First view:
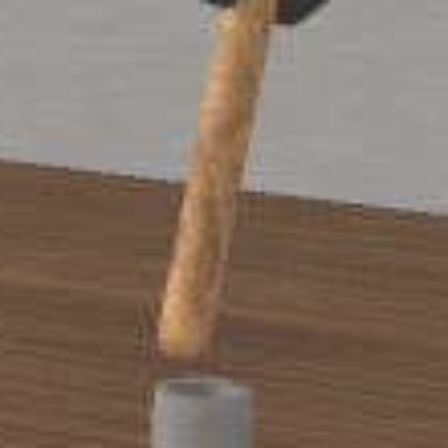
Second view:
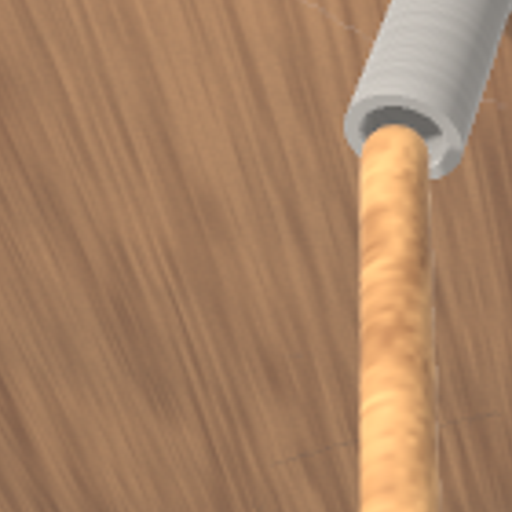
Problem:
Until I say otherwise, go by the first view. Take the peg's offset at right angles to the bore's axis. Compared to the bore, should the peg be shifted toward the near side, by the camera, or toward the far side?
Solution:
Toward the near side, 2.0 mm.
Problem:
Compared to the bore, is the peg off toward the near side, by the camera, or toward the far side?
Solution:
Toward the far side, 2.0 mm.
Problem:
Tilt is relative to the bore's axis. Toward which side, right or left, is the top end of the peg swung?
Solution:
right
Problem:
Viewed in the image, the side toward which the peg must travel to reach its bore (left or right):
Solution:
Right
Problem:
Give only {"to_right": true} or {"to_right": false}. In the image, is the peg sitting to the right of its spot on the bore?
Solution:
{"to_right": false}
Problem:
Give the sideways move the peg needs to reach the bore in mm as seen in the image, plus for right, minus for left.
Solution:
+2.7 mm
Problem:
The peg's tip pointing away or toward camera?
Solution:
toward
